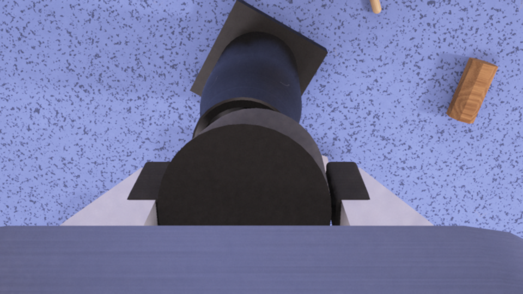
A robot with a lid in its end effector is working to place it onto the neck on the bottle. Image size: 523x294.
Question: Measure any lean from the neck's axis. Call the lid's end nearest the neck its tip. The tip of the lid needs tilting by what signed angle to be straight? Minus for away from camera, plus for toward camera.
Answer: +11°
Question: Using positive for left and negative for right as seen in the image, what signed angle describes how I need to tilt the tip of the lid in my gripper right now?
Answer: 4°
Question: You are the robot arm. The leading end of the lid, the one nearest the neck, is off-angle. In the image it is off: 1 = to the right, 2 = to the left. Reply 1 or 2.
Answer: 1
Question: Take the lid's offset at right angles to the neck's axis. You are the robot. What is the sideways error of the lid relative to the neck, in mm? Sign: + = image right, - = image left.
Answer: +4.5 mm
